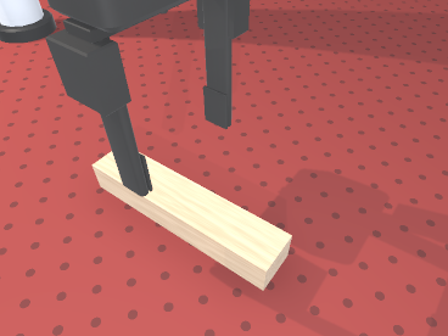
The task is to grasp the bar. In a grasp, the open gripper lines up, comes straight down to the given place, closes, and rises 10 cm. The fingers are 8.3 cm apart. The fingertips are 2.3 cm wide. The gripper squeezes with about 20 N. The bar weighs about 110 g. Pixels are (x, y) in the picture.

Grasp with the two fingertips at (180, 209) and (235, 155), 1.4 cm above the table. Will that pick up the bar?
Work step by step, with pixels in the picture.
Way in: a finger hits the bar at (187, 206).
Answer: No
